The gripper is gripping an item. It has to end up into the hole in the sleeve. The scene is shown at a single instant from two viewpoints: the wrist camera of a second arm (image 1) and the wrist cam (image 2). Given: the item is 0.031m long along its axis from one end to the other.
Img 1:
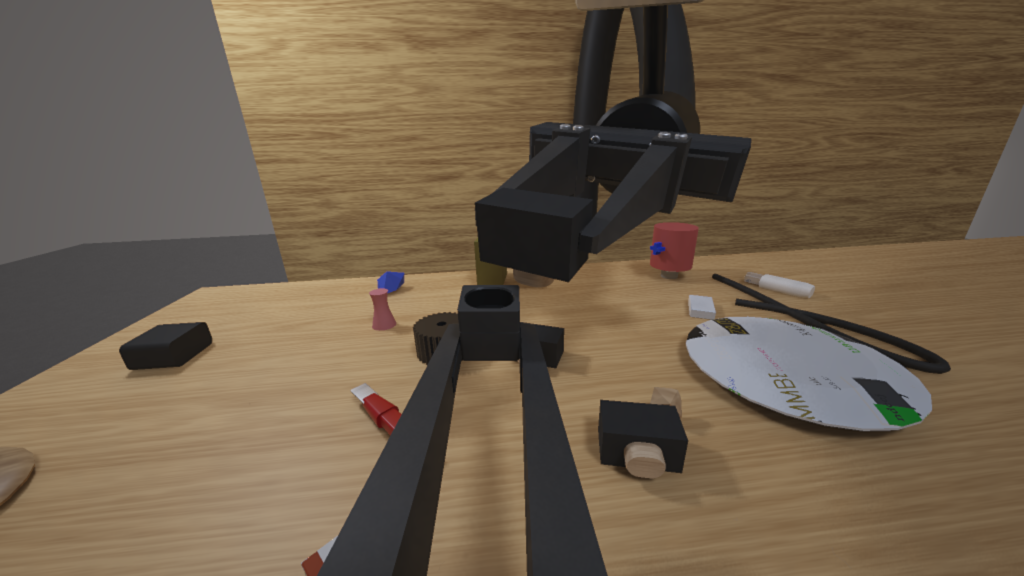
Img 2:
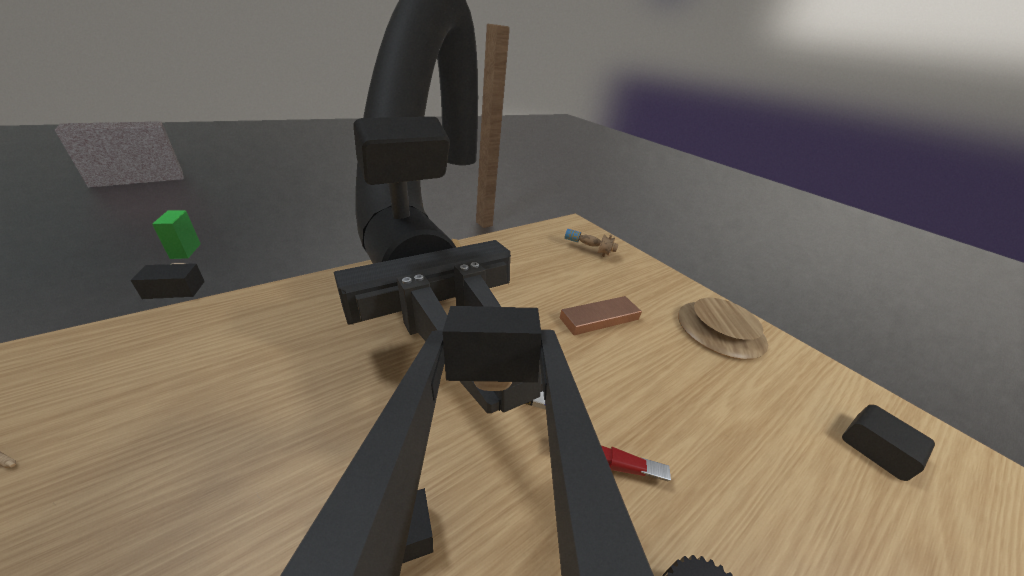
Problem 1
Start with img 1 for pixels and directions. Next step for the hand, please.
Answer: Swing the item's rear end 2° to the right, pivoting on its tip. Twist it 30° anticlockwise, as seen from its rear end. Shift the item 17 mm to the left and 12 mm toward the viewer. Then push it straight in.

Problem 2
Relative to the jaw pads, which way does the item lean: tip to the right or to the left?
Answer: right

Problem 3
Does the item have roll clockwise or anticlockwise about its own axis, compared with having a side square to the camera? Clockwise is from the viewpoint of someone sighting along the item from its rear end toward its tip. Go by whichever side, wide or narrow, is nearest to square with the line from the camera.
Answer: clockwise
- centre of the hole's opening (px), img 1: [489, 297]
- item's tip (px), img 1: [533, 278]
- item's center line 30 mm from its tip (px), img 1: [533, 204]
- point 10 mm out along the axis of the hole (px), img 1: [488, 273]
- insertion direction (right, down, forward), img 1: [0.00, 0.85, 0.53]
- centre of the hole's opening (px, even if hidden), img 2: [513, 356]
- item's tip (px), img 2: [493, 381]
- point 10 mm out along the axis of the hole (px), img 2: [513, 339]
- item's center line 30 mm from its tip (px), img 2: [493, 321]
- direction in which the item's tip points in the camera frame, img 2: [-0.03, 0.90, 0.44]
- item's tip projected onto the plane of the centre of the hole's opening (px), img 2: [493, 383]
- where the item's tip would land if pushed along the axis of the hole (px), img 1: [533, 280]
